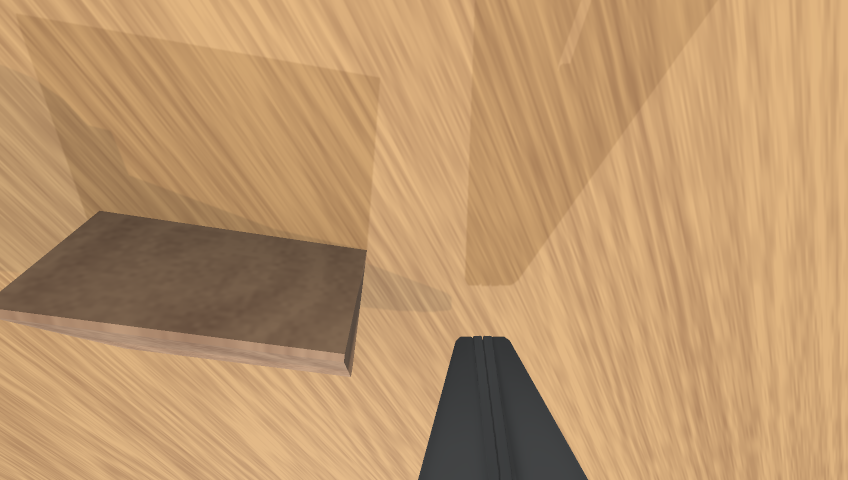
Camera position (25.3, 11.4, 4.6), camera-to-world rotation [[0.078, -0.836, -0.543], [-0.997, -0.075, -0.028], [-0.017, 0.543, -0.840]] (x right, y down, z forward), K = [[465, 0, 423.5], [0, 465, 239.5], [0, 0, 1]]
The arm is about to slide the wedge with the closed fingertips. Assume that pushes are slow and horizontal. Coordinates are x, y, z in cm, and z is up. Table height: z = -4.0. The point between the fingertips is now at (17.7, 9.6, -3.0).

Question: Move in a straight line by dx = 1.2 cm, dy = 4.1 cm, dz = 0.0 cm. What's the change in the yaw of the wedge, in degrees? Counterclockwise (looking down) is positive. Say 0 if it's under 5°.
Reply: 18

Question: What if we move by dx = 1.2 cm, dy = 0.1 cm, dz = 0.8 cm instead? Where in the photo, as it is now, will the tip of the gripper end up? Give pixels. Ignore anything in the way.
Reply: (489, 329)

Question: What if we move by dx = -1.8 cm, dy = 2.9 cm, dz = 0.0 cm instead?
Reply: (355, 387)
